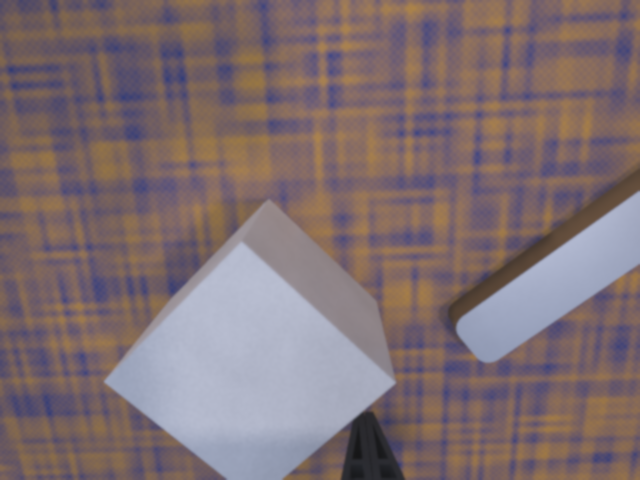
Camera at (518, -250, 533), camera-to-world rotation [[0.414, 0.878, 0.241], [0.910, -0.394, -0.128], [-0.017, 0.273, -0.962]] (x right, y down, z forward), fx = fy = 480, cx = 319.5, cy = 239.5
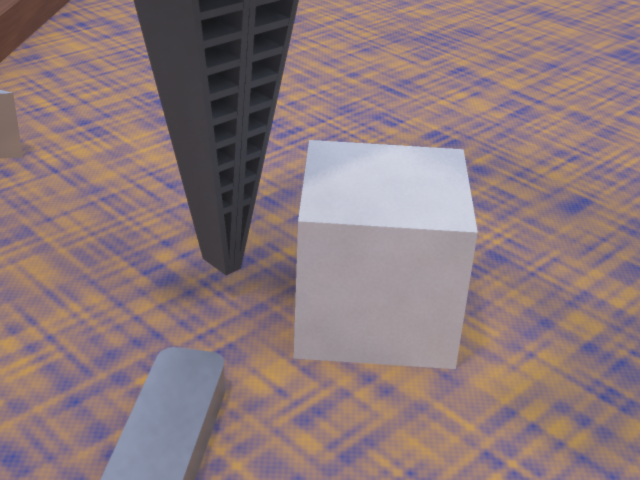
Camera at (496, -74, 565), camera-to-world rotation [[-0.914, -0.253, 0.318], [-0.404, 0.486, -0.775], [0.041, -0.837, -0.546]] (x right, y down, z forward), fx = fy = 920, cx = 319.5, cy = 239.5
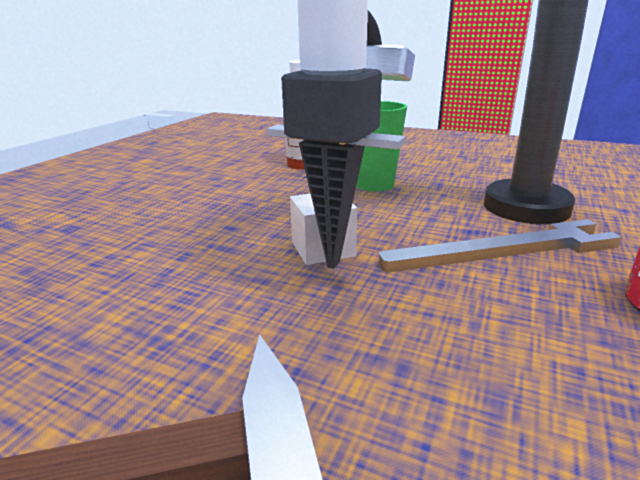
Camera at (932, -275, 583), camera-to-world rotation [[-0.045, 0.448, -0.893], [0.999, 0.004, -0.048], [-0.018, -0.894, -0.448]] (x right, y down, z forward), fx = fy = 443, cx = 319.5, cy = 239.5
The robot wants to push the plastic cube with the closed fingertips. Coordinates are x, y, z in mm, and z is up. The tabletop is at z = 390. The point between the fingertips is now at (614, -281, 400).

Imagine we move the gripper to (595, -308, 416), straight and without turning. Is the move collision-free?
No
